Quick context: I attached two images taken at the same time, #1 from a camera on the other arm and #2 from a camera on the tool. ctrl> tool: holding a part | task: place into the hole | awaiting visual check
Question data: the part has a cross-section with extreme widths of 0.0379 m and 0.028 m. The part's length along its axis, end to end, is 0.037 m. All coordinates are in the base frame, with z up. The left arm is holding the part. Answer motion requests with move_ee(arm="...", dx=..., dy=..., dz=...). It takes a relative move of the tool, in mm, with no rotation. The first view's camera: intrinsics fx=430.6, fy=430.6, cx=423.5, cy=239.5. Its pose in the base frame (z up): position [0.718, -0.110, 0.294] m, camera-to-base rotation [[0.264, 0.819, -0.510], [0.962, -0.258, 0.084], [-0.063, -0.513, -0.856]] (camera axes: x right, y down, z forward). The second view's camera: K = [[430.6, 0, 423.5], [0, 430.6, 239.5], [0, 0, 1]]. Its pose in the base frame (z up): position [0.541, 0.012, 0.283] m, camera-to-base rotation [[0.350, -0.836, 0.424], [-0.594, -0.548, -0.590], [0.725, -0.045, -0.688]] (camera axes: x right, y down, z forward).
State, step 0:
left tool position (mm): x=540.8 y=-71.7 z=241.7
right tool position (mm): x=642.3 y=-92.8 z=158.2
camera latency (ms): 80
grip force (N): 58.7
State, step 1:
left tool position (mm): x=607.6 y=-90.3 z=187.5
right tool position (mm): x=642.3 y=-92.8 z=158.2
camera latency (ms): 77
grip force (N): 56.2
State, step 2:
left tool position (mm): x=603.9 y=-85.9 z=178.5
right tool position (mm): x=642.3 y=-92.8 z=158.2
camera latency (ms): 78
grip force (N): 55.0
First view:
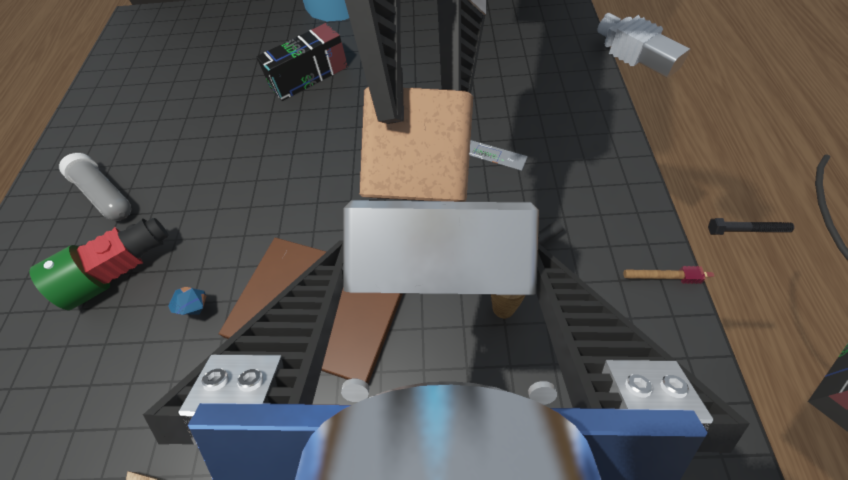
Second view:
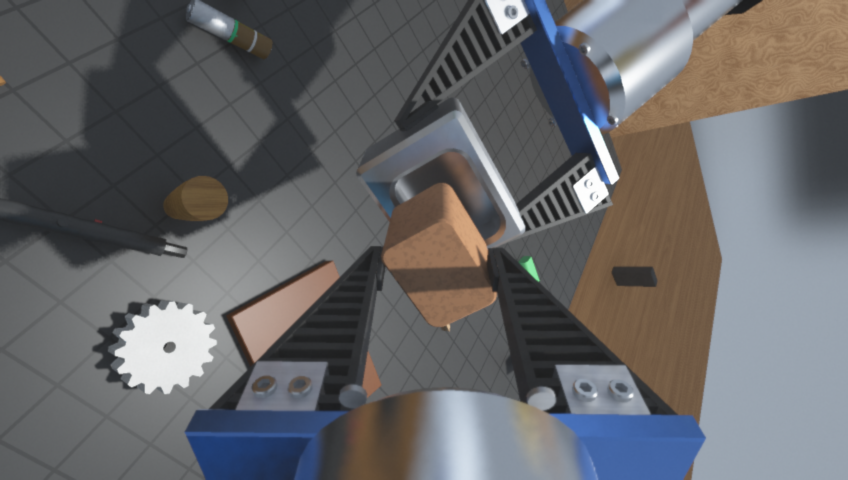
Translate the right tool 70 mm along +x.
move_ee(arm="right", dx=70.0, dy=0.0, dz=0.0)
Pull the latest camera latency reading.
78 ms
